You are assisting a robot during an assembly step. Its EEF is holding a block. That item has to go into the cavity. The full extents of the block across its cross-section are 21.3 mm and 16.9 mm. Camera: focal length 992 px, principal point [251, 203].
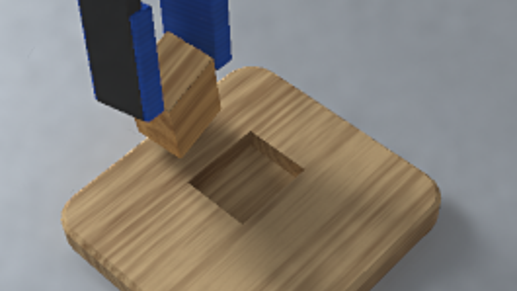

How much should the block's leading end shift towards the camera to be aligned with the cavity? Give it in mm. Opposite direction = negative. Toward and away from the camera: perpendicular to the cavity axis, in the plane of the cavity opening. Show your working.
Lower end at [180, 120], cavity at [246, 176]
Gap along the axis ≈ 5.3 mm
Pushed straight in, it lands at [182, 131]
Its miss has a component of 51.7 px further from the camera
Scale that way ≈ 2.45 px/mm
Offset = 51.7 / 2.45 = 21.1 mm
Answer: 21.1

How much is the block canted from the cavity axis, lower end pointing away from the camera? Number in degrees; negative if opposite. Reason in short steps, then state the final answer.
Lower end at [180, 120]
30 mm back along its center line: [168, 73]
If it were straight, that would be at [169, 54]
The difference has a component of 17.2 px nearer to the camera
At about 2.47 px/mm, that's 17.2 / 2.47 = 7.0 mm
Its rear end leans asin(7.0 / 30) = 13° that way, so its lower end points further from the camera
Answer: 13

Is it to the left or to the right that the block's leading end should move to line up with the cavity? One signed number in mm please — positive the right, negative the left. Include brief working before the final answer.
Lower end at [180, 120], cavity at [246, 176]
Gap along the axis ≈ 5.3 mm
Pushed straight in, it lands at [182, 131]
Its miss has a component of 58.8 px to the left
Scale that way ≈ 3.15 px/mm
Offset = 58.8 / 3.15 = 18.7 mm
Answer: 18.7

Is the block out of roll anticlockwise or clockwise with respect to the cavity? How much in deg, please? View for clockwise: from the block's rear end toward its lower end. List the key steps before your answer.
Across its lower end, its midline runs from [159, 145] to [200, 96]
Matched to the cavity, that would run from [156, 143] to [203, 98]
So it's rolled about 8° anticlockwise
Answer: Anticlockwise, 8°

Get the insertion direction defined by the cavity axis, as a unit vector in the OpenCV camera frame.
[0.05, 0.59, 0.81]

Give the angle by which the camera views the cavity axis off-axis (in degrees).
38°

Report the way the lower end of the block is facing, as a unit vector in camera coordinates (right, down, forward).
[0.04, 0.38, 0.92]

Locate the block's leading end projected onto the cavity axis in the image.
[245, 165]

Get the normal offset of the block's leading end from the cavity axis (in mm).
28.1 mm

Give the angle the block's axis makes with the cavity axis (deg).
14°
